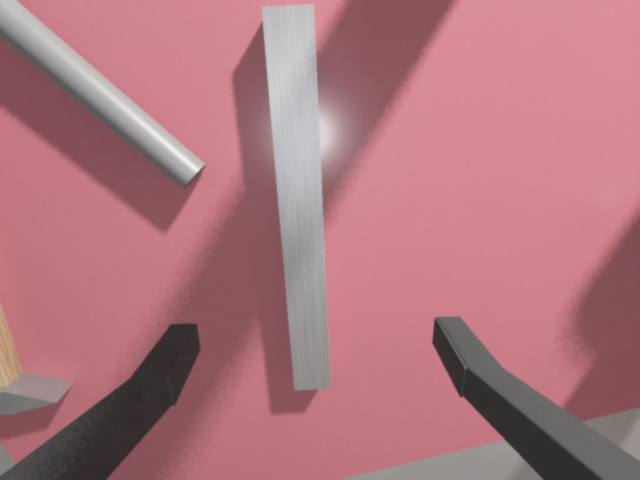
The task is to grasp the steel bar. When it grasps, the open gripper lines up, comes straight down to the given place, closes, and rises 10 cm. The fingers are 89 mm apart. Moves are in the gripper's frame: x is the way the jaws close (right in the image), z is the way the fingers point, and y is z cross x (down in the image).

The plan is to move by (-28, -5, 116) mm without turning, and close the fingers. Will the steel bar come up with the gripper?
Yes.

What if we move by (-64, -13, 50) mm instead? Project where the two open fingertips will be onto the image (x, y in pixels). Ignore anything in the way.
(92, 257) and (274, 252)

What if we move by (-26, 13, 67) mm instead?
(189, 288) and (348, 284)

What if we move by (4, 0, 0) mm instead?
(209, 336) and (443, 329)

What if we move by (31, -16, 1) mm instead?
(278, 295) and (518, 288)

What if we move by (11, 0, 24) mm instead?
(240, 303) and (441, 298)

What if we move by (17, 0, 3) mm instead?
(245, 330) and (474, 324)

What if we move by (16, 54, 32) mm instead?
(262, 389) and (436, 384)
